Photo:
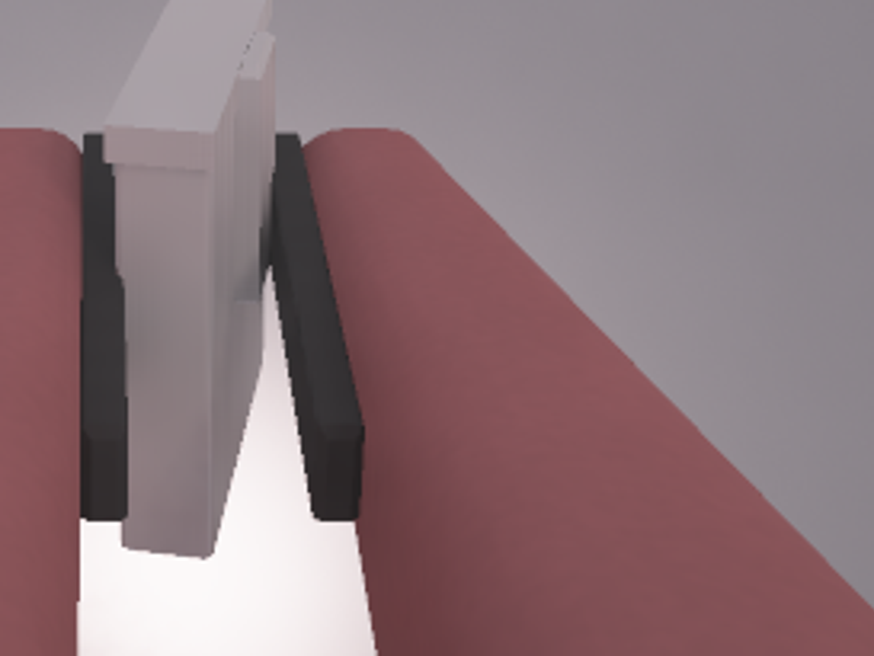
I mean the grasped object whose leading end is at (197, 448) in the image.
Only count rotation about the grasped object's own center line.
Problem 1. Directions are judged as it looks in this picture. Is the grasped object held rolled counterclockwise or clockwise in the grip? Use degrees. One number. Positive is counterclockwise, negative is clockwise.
-13
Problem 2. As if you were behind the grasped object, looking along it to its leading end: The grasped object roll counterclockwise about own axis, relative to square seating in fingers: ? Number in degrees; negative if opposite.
-13
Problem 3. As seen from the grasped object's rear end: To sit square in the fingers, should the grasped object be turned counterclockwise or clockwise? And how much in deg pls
13° counterclockwise
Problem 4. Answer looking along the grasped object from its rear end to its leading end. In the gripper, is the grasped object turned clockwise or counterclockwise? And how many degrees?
13° clockwise
